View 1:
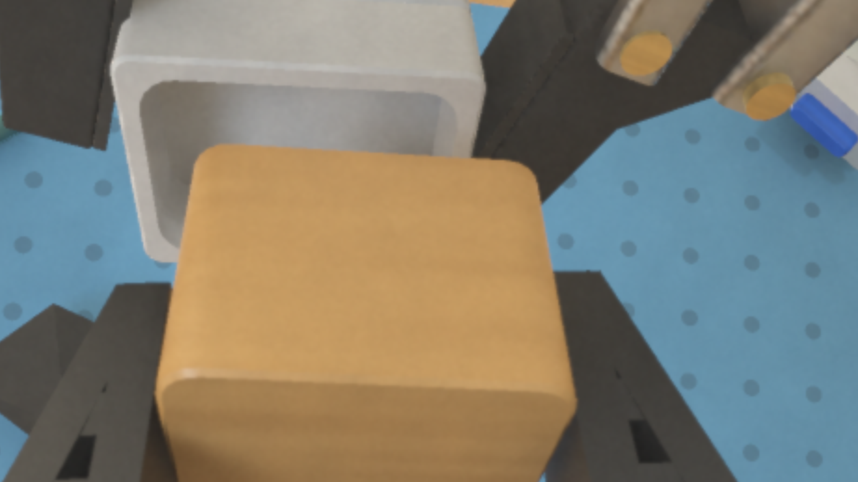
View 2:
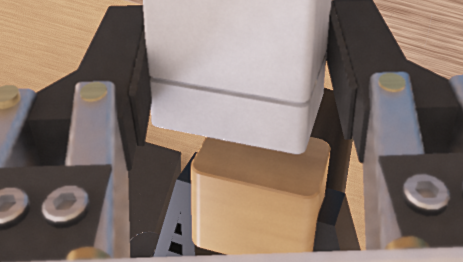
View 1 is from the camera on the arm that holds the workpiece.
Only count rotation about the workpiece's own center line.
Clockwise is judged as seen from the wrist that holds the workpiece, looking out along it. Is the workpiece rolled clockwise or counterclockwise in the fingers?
clockwise
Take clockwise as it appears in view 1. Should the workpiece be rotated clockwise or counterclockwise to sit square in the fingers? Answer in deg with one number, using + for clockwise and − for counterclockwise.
-5
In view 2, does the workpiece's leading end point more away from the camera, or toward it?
toward
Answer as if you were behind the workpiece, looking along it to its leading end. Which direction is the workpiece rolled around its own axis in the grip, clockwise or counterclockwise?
clockwise
